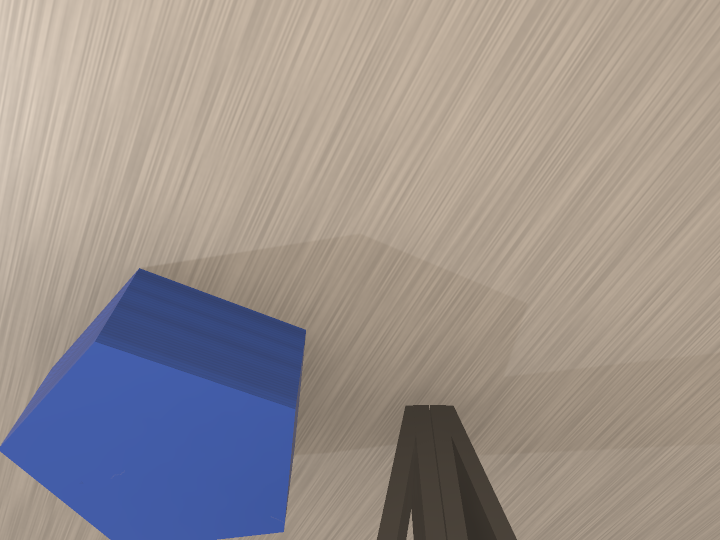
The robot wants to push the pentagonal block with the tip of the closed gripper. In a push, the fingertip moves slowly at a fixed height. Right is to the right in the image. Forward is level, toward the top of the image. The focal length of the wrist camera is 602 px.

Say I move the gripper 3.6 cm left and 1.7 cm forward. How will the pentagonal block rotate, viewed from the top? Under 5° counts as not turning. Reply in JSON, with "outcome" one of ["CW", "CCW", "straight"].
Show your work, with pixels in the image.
The push goes from (426, 442) to (191, 360).
In the image, it goes mostly left.
The center of mass is at (176, 419). Projected to the push's height, it's at (184, 399).
The push's line passes above the center of mass.
Pushing left, above the center of mass, turns it counterclockwise.
Answer: {"outcome": "CCW"}

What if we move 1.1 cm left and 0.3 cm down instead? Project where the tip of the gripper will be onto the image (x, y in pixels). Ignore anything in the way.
(361, 428)
